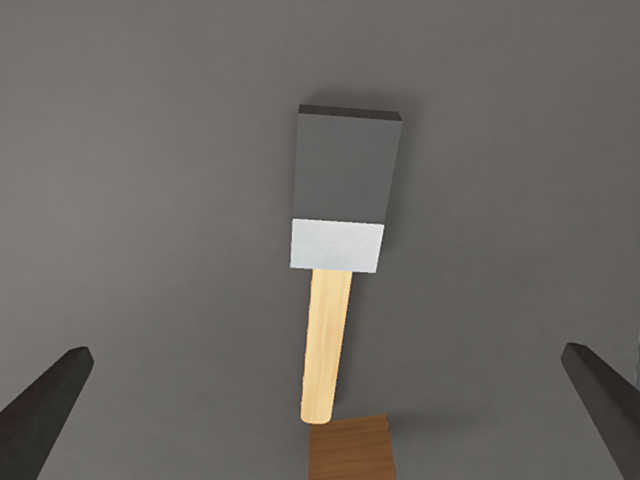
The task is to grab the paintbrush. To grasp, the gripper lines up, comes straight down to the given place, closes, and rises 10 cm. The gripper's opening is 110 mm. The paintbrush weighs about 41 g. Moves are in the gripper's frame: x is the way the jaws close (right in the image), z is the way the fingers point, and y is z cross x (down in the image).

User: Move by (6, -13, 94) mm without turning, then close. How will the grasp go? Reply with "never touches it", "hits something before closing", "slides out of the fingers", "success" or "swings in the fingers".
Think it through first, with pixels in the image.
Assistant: Open fingertips: (201, 151) and (476, 147)
Their height above the table: 8 mm
Way in: clear.
The fingers overlap it by 4 mm from their tips.
Width at the pads: 39 mm
Once gripped, the pads press on it head-on.
Weight: about 41 g
Center of mass: (331, 273), 64 mm horizontally from the middle of where it's gripped
The pads can hold that.
Answer: success

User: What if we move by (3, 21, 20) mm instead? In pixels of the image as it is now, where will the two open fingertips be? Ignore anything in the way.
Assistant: (152, 351) and (522, 348)

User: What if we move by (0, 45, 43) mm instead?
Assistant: (179, 348) and (473, 346)

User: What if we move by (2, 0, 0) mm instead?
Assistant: (98, 354) and (570, 350)

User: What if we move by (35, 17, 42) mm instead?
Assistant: (266, 293) and (594, 290)
